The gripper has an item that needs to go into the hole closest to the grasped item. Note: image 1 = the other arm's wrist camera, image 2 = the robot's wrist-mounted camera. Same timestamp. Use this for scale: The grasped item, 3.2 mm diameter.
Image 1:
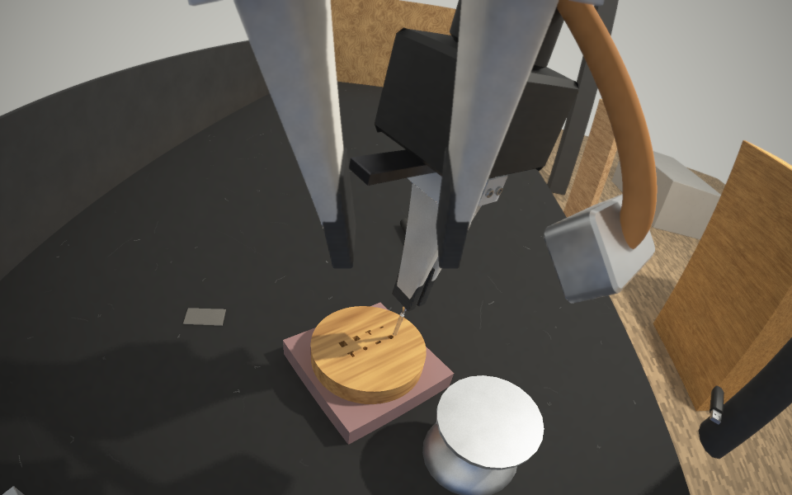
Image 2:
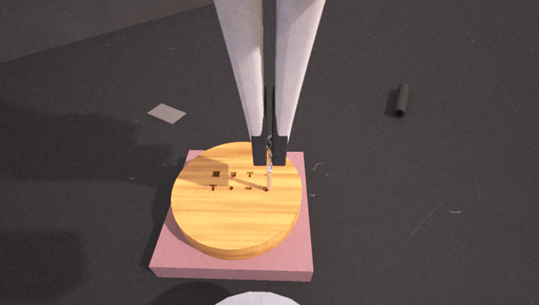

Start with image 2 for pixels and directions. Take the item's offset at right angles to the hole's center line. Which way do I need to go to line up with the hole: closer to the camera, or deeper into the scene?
Deeper into the scene.
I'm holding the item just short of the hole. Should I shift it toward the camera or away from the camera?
I should shift it away from the camera.
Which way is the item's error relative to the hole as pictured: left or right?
Right
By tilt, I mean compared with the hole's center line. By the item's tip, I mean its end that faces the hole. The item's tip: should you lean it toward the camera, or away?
toward
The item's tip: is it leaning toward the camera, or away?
away
